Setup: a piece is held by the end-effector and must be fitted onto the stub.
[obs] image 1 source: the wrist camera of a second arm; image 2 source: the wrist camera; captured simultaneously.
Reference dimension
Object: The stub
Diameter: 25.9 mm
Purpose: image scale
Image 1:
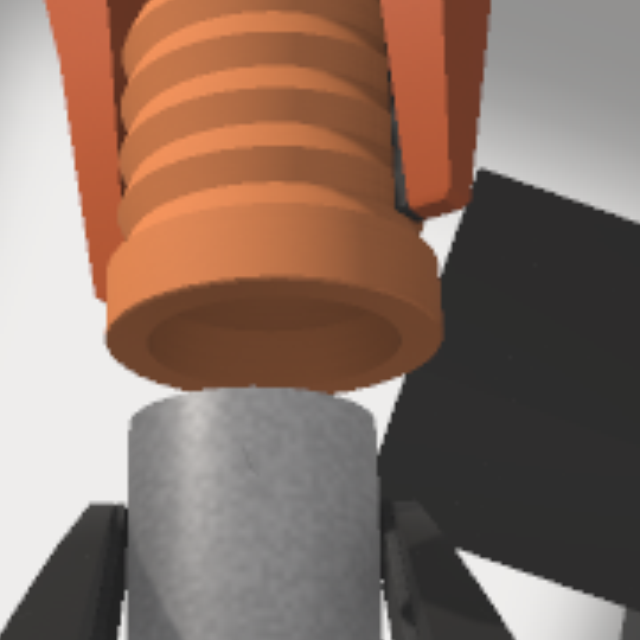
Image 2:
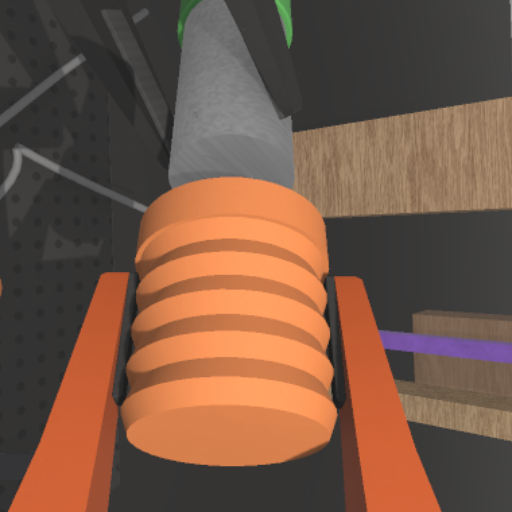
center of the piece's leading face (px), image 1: (274, 345)
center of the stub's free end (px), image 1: (252, 427)
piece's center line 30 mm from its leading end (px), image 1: (270, 107)
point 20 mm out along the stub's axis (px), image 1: (250, 253)
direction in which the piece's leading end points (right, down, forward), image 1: [0.01, 0.93, -0.36]
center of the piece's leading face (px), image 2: (232, 236)
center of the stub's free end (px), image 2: (231, 179)
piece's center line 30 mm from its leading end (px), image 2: (229, 380)
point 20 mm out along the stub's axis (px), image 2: (229, 261)
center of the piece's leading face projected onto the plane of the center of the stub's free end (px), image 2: (233, 194)
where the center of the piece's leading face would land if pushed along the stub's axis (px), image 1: (275, 439)
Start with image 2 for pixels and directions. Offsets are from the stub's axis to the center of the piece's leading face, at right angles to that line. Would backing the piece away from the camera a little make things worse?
Yes
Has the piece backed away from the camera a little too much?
Yes
